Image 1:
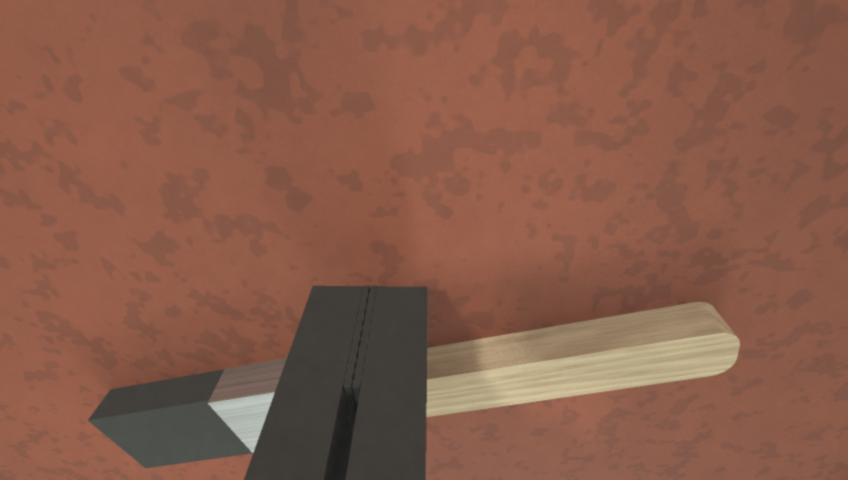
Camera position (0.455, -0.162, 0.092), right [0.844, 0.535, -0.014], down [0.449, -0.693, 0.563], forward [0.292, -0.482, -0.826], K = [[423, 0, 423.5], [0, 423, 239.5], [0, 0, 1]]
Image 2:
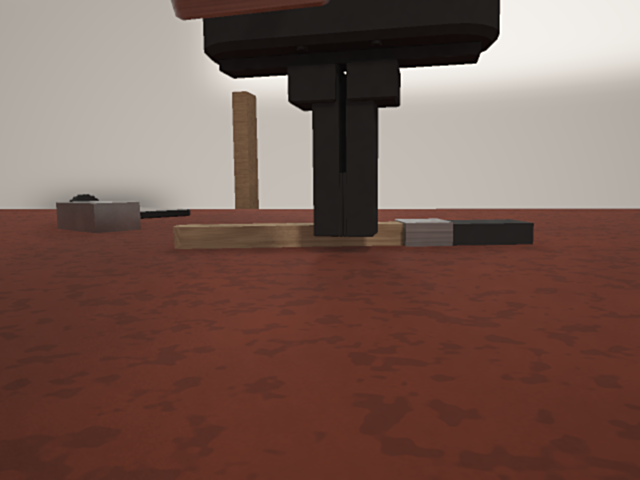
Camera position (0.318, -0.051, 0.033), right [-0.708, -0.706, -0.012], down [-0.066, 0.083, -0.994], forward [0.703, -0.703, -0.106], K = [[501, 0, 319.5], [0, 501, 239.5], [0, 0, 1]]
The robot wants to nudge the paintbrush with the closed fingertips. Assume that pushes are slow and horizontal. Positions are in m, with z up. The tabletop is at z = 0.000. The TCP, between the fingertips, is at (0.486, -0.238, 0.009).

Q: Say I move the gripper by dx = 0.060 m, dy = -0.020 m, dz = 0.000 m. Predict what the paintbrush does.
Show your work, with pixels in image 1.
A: The push goes from (373, 315) to (503, 422).
In image 1, it goes mostly right.
The center of mass is at (354, 394). Projected to the push's height, it's at (352, 401).
The push's line passes above the center of mass.
Pushing right, above the center of mass, turns it clockwise.
Answer: It slides, and turns clockwise by about 25° (seen from above).
